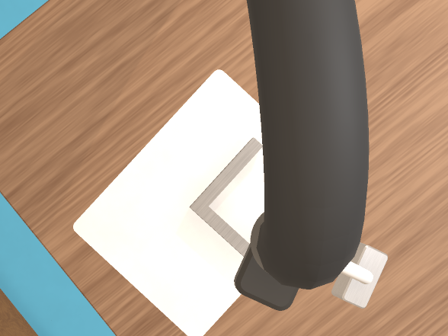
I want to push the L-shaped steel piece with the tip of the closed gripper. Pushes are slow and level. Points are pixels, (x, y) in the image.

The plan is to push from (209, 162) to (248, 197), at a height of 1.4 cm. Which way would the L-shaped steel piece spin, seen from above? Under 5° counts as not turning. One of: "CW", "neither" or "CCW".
CW
